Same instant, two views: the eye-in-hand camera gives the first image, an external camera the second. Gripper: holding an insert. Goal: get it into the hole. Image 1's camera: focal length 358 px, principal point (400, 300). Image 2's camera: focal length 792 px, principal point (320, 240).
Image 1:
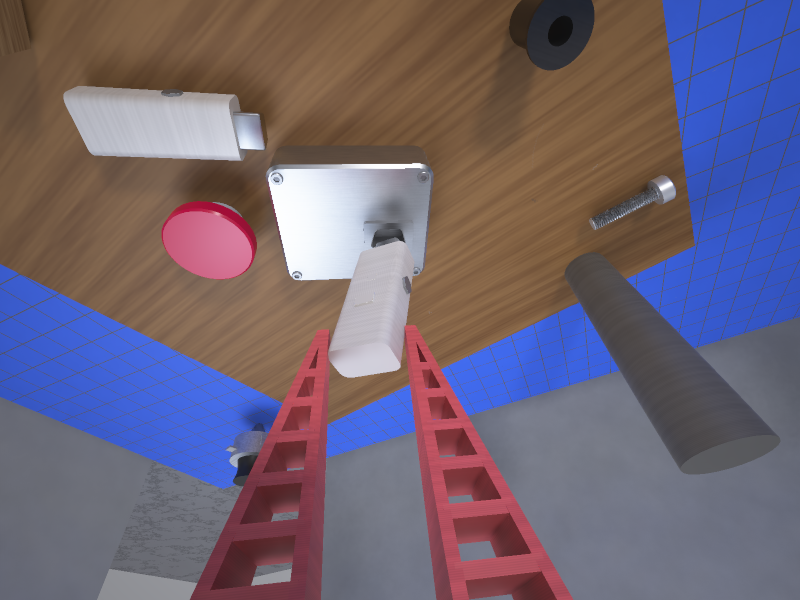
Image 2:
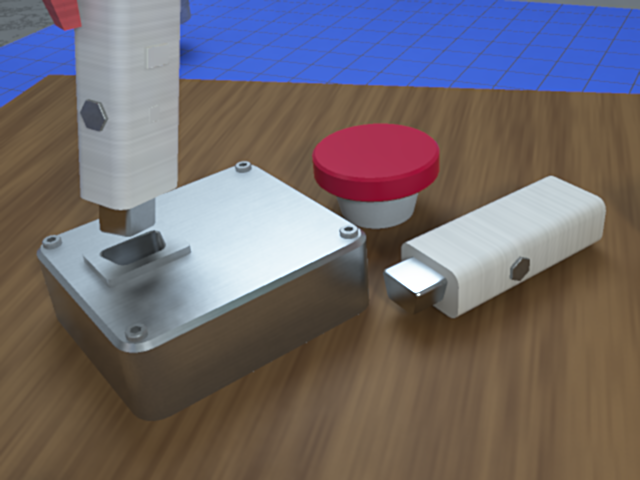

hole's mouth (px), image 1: (388, 238)
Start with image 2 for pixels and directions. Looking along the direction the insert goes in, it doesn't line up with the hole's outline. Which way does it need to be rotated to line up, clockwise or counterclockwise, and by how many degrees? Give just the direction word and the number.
clockwise 25
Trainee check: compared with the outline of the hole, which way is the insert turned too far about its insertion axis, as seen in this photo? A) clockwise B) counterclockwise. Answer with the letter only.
B
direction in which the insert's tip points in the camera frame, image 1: [0.11, -0.68, 0.73]
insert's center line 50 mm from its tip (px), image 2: (128, 43)
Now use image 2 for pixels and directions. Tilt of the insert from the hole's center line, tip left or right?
left
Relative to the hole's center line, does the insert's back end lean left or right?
right
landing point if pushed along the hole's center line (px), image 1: (388, 238)
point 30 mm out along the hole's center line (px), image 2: (113, 152)
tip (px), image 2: (130, 226)
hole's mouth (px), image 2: (135, 248)
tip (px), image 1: (389, 246)
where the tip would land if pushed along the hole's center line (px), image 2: (135, 248)
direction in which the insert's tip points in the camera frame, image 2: [-0.09, 0.90, 0.42]
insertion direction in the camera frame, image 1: [-0.10, -0.68, 0.73]
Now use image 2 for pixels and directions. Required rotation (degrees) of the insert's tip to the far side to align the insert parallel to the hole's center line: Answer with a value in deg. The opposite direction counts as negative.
4
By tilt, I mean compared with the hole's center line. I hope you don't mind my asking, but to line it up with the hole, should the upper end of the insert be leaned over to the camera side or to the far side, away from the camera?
Camera side
